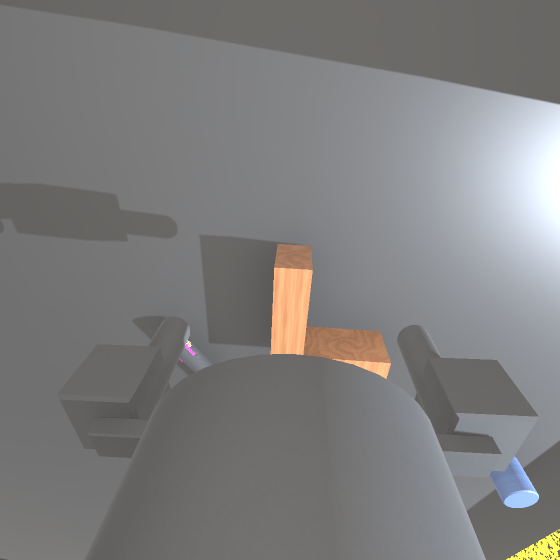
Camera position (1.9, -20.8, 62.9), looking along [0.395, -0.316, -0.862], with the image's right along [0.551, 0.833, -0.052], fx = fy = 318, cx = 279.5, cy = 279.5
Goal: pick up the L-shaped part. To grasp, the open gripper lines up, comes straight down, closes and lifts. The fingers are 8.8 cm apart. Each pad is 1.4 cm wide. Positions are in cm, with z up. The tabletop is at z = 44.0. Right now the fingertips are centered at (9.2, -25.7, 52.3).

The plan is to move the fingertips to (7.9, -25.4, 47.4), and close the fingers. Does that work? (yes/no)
no

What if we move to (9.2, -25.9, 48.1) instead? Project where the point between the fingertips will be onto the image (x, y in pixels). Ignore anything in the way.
(290, 283)

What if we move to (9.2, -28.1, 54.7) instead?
(236, 398)
